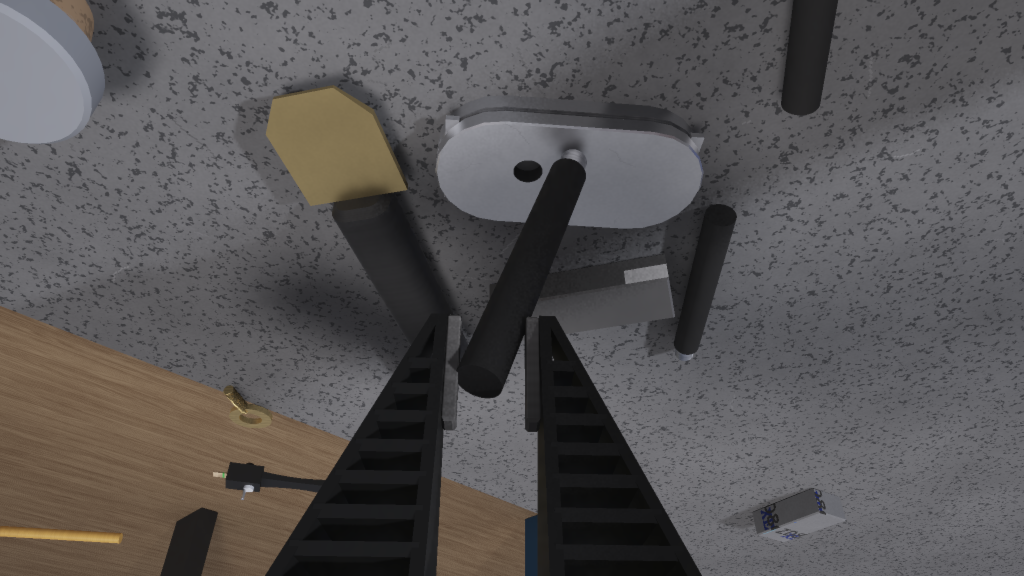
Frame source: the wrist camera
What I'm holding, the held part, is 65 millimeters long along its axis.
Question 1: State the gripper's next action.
Tilt the held part's tail end 16 degrees right and 9 degrees farther from the camera, pivoting on its tip. Shift the held part 10.6 mm left and 4.2 mm farther from the camera. Then push it straight in.
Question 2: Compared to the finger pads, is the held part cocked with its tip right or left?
right
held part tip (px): [574, 160]
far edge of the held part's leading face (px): [573, 171]
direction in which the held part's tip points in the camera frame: [0.29, -0.67, 0.69]
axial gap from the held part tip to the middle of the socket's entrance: 1.9 mm
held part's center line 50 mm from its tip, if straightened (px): [588, 347]
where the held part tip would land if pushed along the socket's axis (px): [573, 154]
